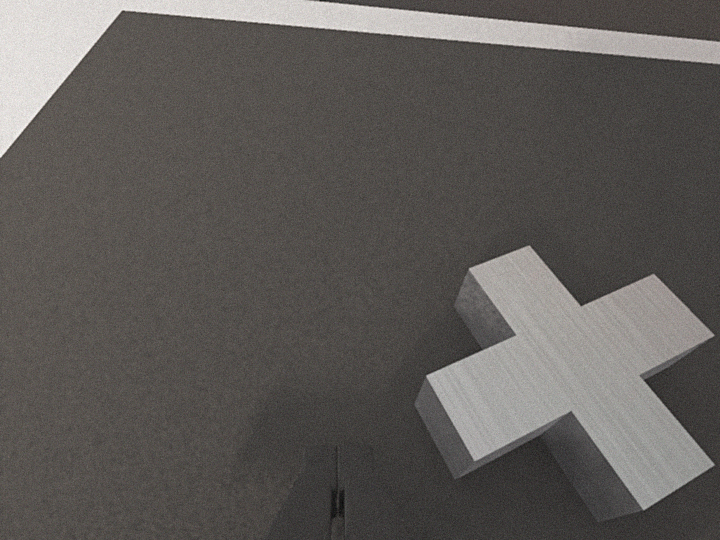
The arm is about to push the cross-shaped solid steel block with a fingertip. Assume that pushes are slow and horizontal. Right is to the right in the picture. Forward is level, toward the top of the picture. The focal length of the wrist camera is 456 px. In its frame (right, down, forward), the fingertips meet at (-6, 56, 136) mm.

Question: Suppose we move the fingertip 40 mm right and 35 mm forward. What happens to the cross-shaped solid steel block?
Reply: It slides, and turns clockwise by about 15° (seen from above).
